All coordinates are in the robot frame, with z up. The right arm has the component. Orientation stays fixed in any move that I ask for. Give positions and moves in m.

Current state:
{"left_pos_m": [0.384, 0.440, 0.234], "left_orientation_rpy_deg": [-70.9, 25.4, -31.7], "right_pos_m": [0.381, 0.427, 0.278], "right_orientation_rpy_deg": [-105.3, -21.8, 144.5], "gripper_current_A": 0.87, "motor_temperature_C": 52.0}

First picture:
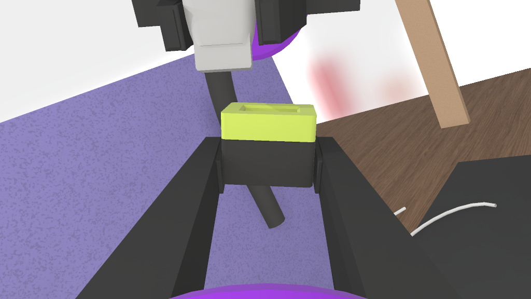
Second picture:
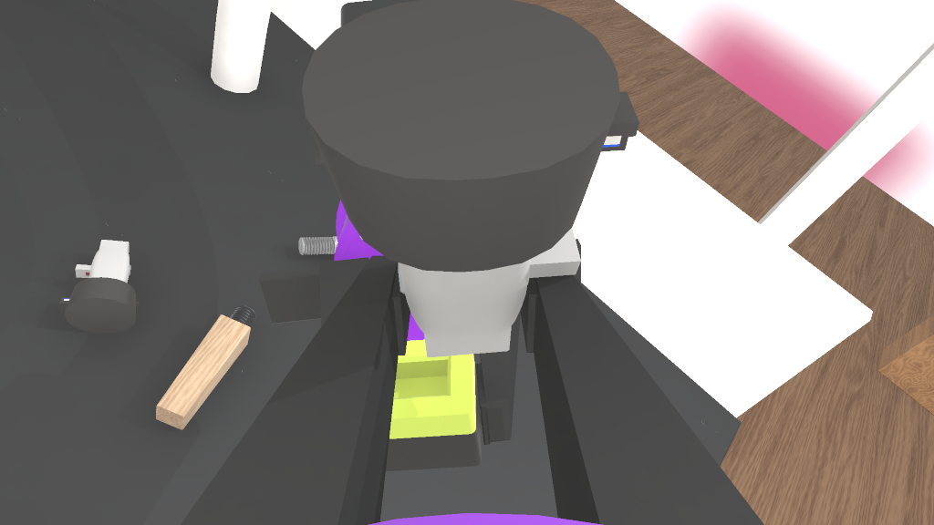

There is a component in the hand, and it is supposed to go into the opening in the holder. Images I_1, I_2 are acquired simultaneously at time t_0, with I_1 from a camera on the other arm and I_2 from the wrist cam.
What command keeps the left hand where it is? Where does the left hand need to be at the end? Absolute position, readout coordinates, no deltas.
[0.384, 0.440, 0.234]
